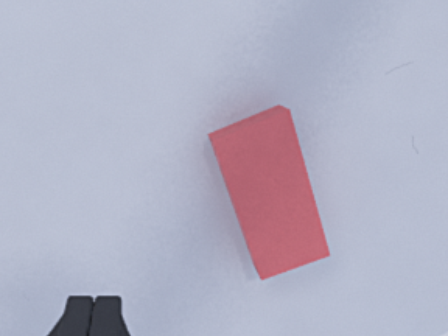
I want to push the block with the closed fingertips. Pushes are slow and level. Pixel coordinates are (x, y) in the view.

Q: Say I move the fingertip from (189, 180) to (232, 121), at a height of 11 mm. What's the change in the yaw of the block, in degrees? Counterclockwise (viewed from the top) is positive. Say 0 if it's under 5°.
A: -20
